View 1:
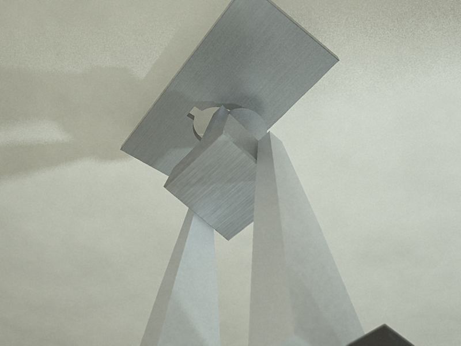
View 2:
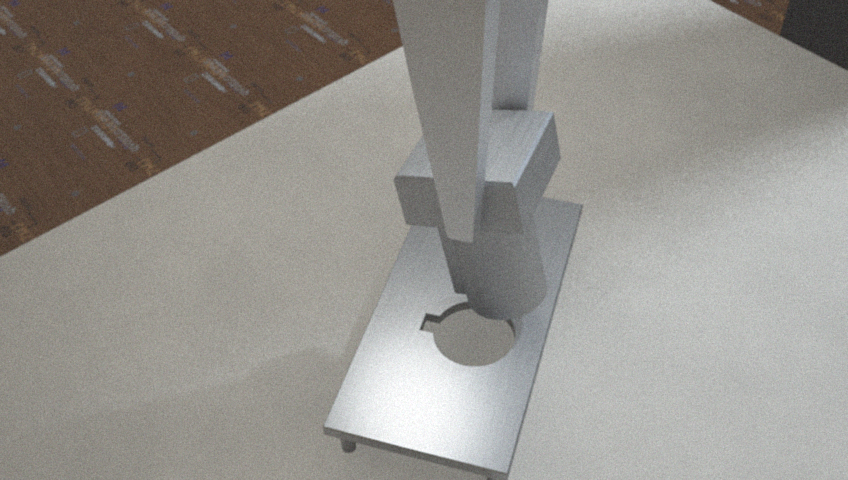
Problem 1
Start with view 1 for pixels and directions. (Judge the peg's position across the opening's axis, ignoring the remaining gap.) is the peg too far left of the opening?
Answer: no

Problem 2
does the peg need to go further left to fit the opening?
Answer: yes

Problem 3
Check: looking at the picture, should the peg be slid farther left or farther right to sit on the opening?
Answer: Farther left

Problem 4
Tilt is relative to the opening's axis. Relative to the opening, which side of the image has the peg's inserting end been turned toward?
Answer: Right

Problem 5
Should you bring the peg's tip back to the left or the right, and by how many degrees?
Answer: The left, 7.3°

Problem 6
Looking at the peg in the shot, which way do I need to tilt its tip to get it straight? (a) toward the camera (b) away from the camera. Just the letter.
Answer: a

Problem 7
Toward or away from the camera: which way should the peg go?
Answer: Away from the camera

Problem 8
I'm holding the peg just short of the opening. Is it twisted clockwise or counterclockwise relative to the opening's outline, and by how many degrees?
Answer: Clockwise, 4.3 degrees.
